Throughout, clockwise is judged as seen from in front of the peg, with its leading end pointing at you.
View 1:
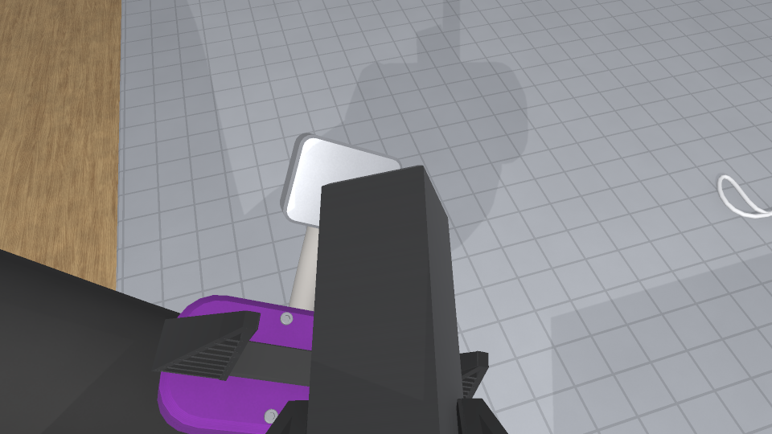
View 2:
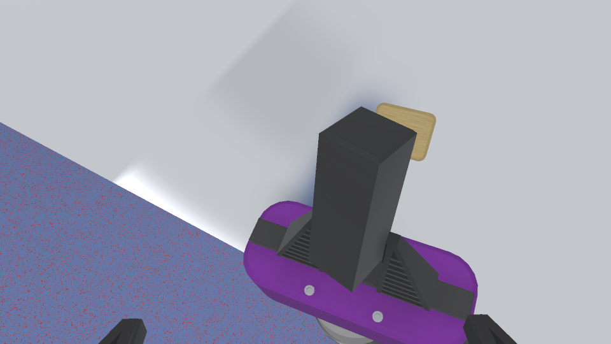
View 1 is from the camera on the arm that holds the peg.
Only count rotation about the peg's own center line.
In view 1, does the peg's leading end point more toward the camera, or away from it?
Away
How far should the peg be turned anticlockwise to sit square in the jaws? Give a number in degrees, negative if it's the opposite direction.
18.5
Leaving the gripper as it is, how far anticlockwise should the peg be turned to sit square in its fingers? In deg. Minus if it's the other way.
18.5
